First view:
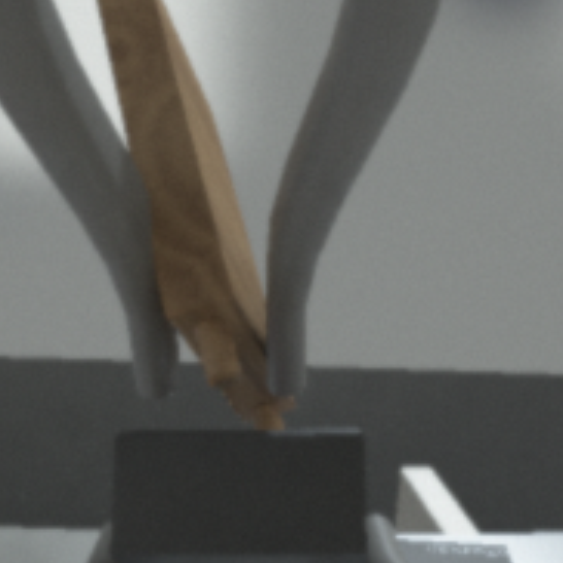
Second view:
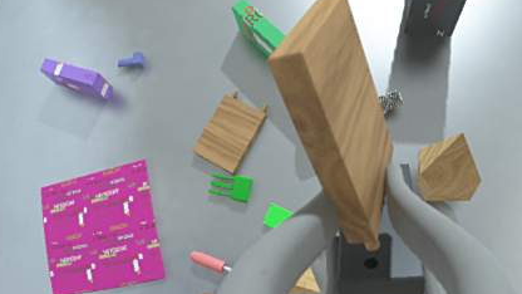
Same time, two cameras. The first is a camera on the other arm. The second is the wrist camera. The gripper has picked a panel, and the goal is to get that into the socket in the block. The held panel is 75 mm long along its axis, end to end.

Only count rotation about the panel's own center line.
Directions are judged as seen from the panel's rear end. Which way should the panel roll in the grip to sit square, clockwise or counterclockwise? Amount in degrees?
Counterclockwise, 10°

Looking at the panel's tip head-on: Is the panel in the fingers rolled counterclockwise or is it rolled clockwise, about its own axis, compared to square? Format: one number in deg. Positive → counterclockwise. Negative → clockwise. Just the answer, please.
10
